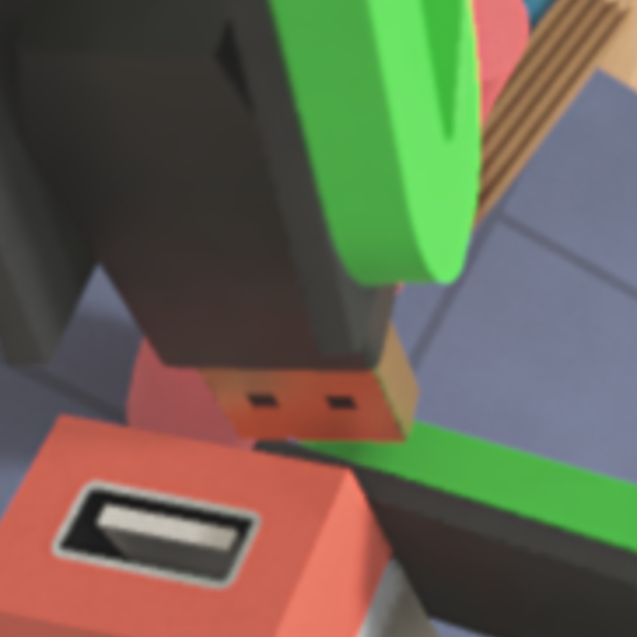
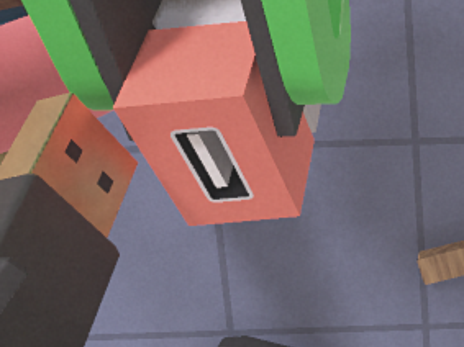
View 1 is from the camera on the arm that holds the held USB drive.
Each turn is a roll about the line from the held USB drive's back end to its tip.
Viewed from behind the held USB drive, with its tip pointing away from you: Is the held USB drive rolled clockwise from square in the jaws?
yes
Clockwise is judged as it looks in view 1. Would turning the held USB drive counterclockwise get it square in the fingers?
yes
